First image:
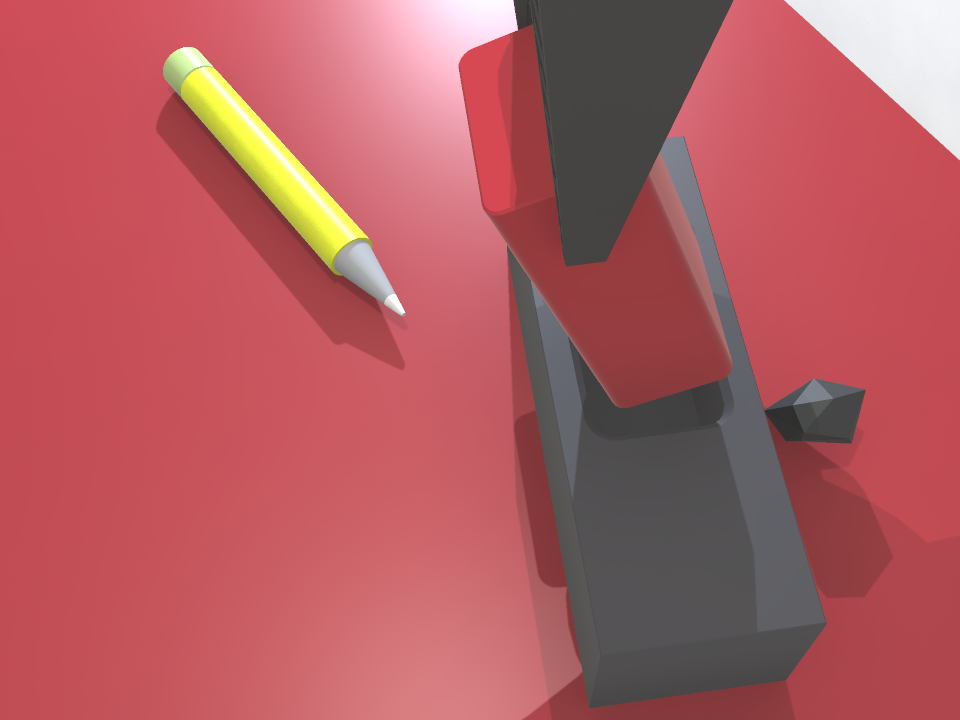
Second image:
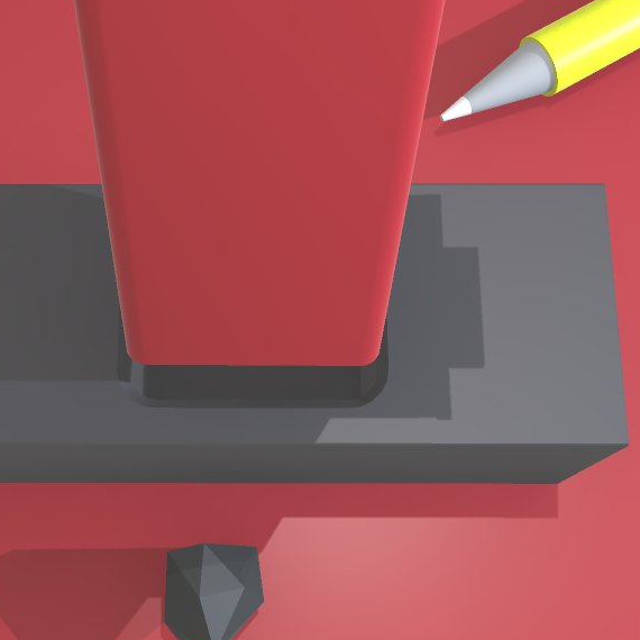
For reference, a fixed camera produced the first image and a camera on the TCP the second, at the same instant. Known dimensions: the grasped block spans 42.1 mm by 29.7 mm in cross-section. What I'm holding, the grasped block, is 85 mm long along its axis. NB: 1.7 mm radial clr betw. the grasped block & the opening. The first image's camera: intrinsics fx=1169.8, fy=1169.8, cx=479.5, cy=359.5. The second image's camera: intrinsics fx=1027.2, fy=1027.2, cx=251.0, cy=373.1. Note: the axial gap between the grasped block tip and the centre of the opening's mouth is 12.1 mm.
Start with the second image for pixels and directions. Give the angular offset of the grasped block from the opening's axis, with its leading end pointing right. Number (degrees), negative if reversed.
-1.4
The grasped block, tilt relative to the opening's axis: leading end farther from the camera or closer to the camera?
closer
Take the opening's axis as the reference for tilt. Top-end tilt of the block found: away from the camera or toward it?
The top end is tilted 20.3° away from the camera.
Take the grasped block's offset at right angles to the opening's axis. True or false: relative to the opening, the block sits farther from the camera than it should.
False
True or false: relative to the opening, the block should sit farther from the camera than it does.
True
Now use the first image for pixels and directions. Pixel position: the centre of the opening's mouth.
(644, 347)
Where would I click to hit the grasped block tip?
(655, 320)
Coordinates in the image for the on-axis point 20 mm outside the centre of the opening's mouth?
(652, 304)
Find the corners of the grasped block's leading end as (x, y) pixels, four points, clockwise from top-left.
(585, 271), (693, 235), (733, 374), (616, 410)
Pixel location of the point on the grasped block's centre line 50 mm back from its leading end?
(596, 207)
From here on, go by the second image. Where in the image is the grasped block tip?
(253, 297)
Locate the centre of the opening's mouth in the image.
(252, 310)
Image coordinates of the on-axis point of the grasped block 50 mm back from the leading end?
(257, 59)
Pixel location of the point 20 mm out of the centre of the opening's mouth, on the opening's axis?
(251, 272)
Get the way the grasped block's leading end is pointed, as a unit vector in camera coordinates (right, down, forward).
[-0.01, 0.57, 0.82]
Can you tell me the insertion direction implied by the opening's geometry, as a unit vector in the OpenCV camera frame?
[0.01, 0.25, 0.97]
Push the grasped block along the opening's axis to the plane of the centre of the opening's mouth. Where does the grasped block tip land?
(253, 318)
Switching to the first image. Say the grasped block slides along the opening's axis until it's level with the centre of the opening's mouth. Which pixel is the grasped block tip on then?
(650, 346)
